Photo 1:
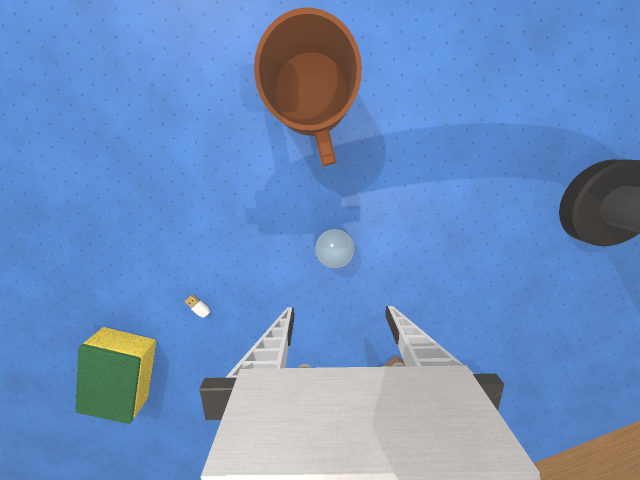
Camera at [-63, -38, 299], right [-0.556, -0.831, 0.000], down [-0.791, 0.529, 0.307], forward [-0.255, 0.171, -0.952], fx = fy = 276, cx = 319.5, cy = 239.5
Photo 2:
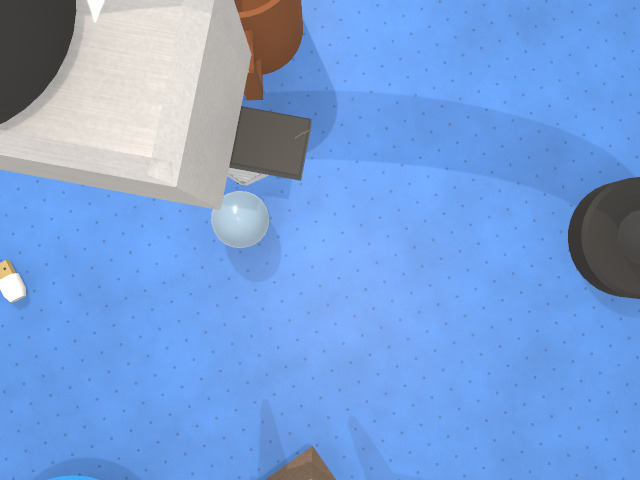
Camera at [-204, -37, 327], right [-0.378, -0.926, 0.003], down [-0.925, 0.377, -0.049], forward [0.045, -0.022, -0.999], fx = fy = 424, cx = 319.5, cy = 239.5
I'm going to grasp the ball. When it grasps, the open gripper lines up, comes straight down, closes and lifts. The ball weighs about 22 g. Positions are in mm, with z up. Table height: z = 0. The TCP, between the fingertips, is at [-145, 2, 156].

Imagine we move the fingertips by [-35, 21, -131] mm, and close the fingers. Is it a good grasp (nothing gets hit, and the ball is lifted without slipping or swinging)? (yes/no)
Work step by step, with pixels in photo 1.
Open fingertips: [307, 277] and [357, 277]
Their height above the table: 25 mm
Way in: clear.
Between the pads: nothing. They close 8 mm to the side of it.
Answer: no
